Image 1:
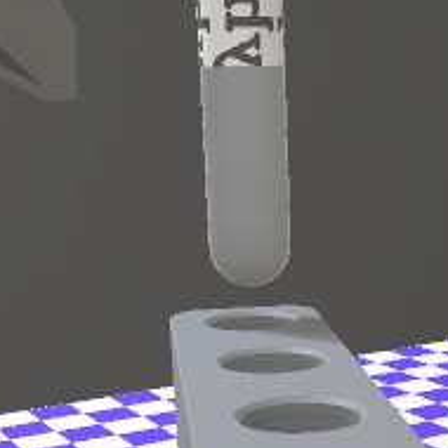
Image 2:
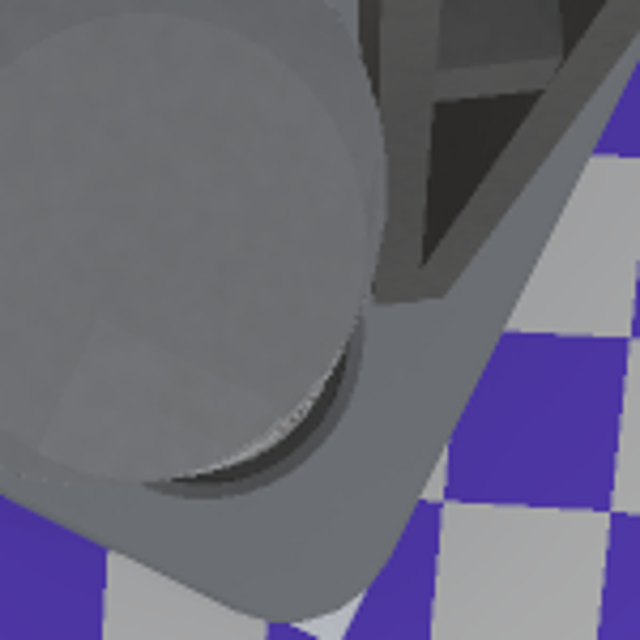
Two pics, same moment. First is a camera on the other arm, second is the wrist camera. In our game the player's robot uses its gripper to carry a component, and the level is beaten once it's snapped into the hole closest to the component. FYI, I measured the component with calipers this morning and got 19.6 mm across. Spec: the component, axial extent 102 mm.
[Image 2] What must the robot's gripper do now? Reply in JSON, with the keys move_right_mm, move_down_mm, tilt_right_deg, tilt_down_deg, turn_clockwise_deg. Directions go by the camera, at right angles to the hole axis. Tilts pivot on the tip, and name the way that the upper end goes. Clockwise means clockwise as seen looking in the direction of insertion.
{"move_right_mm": 0.0, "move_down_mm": 0.1, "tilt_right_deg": 0, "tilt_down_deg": 0, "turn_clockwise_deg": 0}
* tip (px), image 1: (251, 285)
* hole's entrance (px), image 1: (252, 320)
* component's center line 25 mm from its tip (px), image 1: (247, 181)
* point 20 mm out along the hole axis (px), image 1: (249, 239)
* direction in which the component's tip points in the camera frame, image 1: [0.02, 0.96, 0.29]
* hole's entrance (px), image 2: (205, 337)
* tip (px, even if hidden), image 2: (201, 331)
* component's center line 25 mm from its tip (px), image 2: (188, 313)
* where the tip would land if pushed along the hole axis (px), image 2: (205, 336)
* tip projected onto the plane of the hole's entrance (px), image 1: (253, 320)
